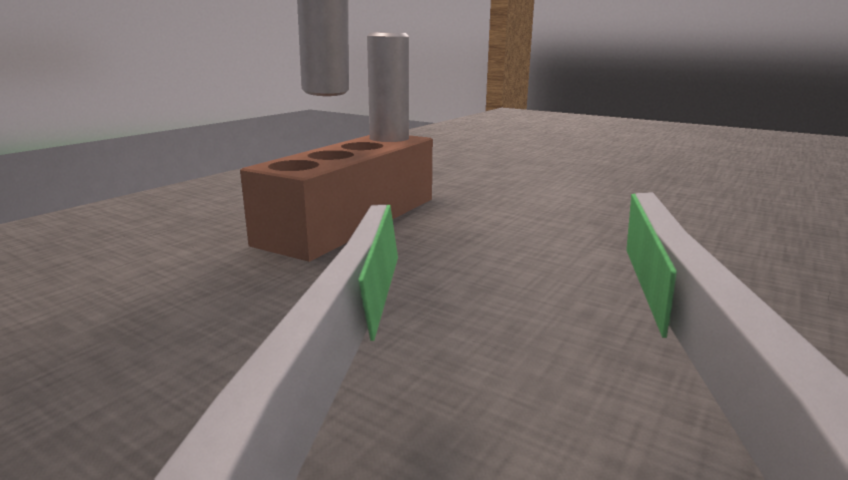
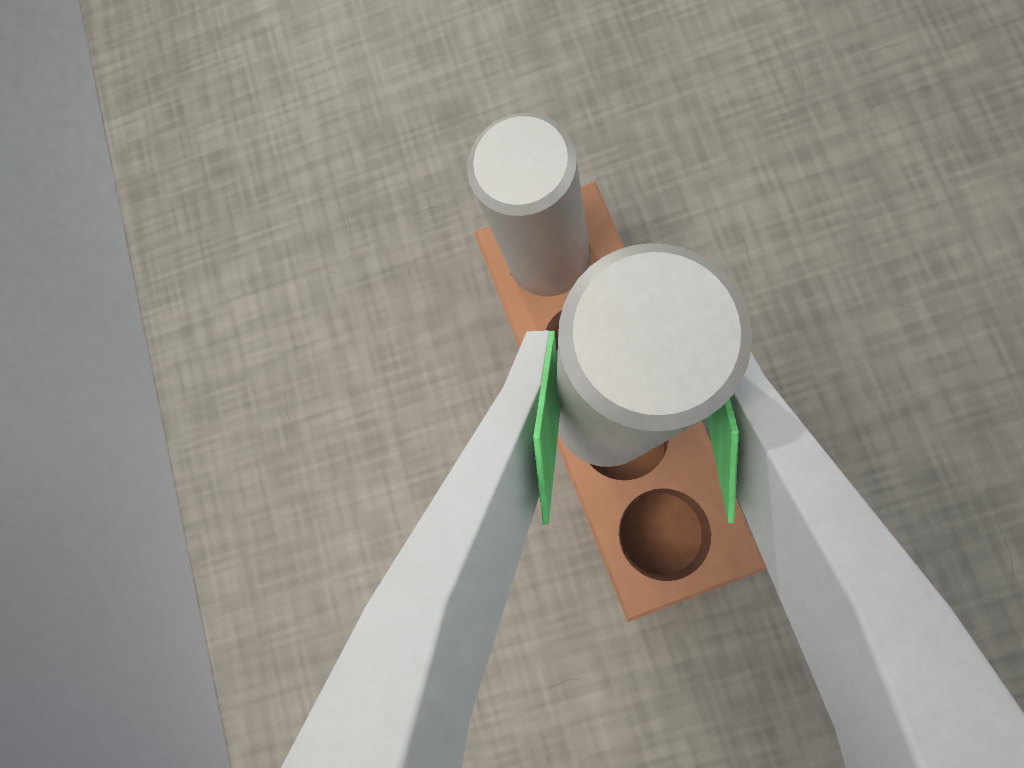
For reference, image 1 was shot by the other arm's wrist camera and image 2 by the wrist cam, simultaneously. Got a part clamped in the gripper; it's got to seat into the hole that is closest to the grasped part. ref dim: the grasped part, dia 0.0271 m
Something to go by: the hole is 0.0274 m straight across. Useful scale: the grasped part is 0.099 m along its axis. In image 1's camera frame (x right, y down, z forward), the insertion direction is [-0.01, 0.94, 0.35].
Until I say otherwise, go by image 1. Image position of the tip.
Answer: (325, 92)
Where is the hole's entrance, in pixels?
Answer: (330, 154)
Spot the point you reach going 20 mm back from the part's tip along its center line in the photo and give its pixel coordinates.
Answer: (324, 55)
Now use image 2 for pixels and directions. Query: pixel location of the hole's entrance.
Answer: (623, 436)
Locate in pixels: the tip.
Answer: (606, 416)
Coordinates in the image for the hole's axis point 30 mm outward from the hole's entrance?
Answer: (622, 423)
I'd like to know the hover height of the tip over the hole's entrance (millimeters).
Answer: 35.6
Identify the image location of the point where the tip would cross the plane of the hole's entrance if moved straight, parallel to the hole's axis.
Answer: (609, 432)
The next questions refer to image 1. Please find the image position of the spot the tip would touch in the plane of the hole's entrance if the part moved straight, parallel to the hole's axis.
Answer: (328, 153)
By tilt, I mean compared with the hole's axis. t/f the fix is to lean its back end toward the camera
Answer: false
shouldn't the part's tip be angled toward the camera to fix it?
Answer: yes
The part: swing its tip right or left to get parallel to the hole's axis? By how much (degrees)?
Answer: 1° right
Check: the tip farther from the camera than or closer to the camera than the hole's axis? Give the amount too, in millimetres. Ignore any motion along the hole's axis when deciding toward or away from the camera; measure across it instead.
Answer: 4.3 mm farther
